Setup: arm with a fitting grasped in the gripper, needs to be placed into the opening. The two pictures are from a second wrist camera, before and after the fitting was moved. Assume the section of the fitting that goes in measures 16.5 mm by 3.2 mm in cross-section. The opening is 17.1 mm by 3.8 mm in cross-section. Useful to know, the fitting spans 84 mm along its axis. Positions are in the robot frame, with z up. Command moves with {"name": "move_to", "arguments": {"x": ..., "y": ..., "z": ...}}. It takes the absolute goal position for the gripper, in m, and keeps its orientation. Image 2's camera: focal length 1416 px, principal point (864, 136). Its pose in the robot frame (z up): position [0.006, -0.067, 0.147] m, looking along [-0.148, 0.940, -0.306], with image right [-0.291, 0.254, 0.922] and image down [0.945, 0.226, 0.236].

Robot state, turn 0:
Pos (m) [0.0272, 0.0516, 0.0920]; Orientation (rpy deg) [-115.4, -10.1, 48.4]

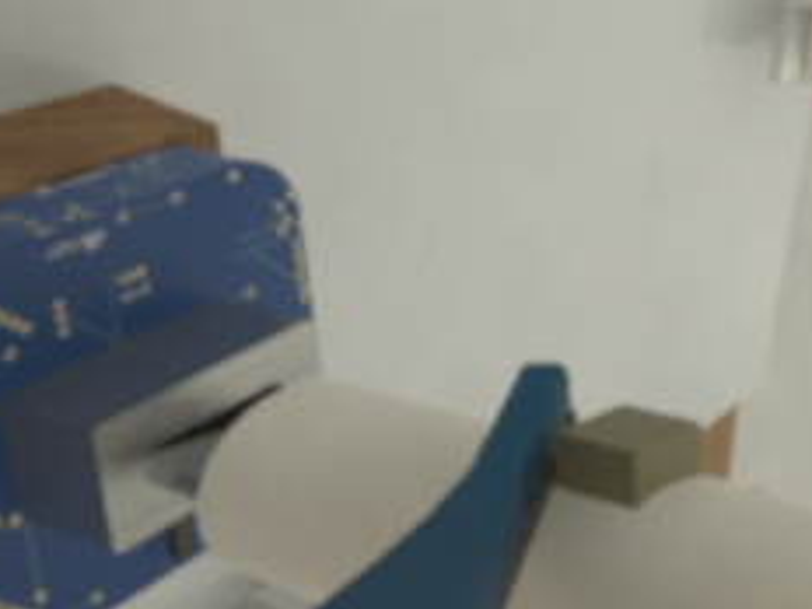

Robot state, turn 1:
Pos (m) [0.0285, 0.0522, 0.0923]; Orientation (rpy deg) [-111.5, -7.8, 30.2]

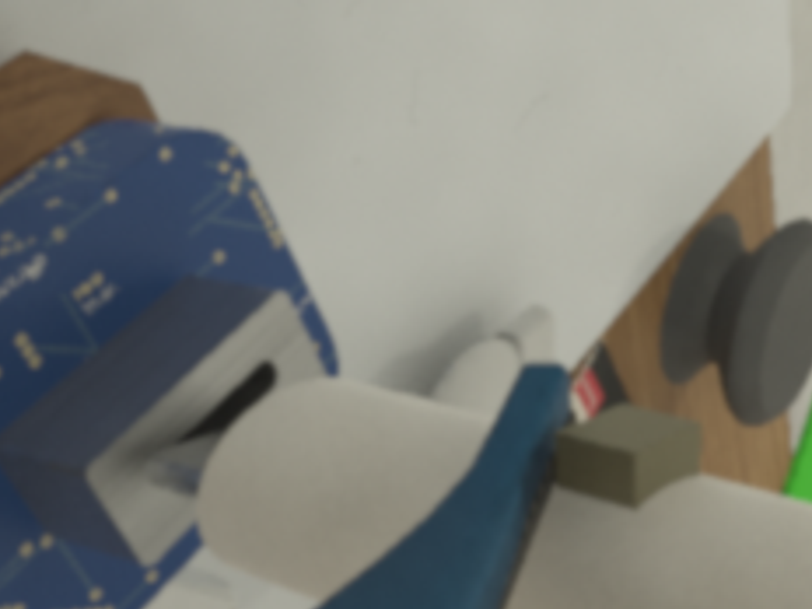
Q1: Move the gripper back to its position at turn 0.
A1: {"name": "move_to", "arguments": {"x": 0.0272, "y": 0.0516, "z": 0.0920}}
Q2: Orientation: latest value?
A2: [-111.5, -7.8, 30.2]
